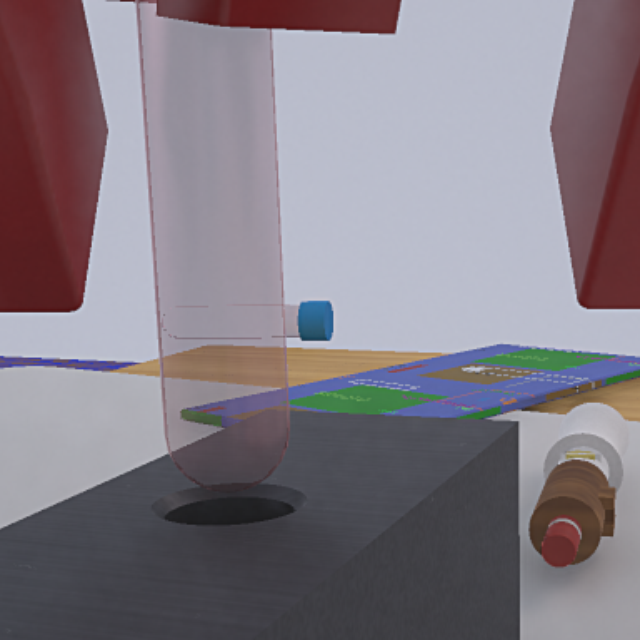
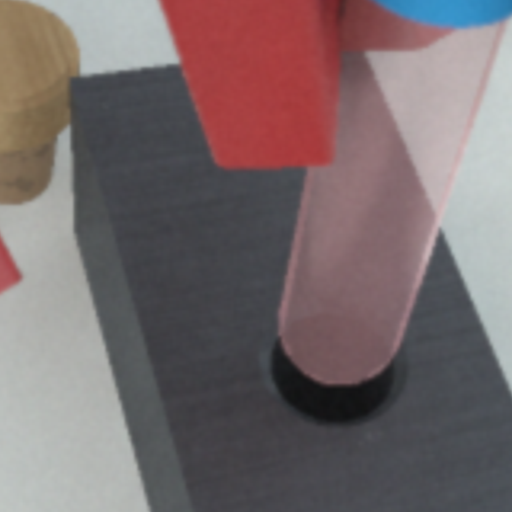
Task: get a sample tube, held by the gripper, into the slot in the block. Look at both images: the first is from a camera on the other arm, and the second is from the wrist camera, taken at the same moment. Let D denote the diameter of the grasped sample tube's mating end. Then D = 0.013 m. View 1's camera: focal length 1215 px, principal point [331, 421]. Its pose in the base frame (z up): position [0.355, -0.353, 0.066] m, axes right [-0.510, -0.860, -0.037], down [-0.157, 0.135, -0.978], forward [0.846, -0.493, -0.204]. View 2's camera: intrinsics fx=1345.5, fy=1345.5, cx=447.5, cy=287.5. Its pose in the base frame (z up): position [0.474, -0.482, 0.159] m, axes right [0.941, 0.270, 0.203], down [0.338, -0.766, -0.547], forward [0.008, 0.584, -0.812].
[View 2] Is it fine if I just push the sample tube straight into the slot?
Yes. It's lined up and straight, so guide it straight in.
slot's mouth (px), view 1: [229, 503]
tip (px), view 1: [230, 489]
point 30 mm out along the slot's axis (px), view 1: [213, 212]
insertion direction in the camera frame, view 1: [0.04, 0.98, 0.20]
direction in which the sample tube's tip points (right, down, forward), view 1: [0.04, 0.98, 0.20]
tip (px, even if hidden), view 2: [333, 353]
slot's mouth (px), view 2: [334, 360]
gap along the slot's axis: 0.15 cm
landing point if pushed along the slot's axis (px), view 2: [331, 360]
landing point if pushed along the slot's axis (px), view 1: [231, 503]
